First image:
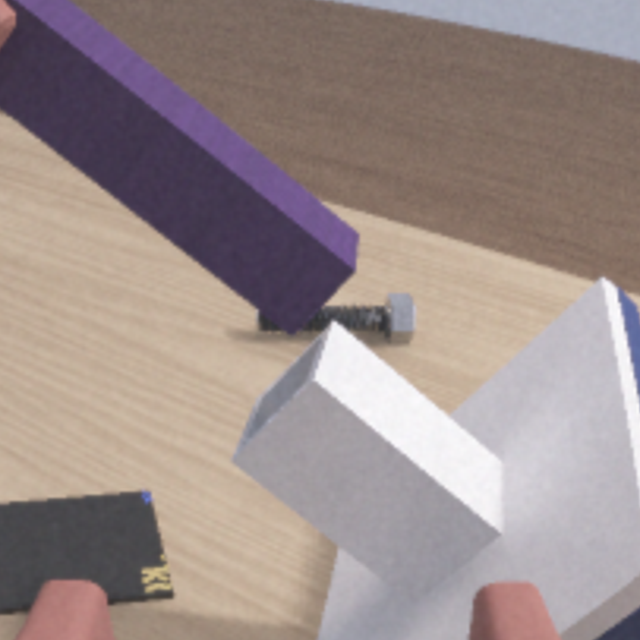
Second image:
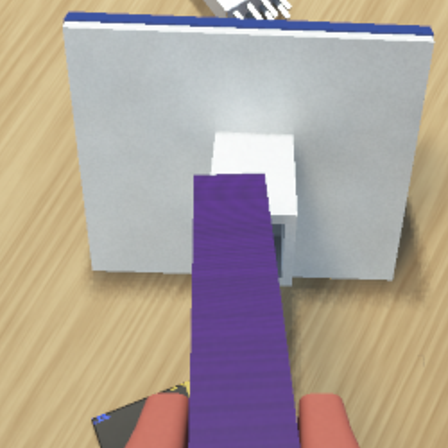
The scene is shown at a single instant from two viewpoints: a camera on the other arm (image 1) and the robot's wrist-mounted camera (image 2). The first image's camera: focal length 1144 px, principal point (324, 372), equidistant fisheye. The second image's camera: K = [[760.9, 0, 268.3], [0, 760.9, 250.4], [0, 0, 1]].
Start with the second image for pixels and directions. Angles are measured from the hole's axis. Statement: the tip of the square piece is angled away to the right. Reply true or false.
false
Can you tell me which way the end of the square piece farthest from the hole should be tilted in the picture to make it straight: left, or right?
Left
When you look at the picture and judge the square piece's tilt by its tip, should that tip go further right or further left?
The tip should go further right.
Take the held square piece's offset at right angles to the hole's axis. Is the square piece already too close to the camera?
Yes
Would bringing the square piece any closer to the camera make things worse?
Yes
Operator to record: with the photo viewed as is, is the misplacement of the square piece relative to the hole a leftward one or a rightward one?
Leftward
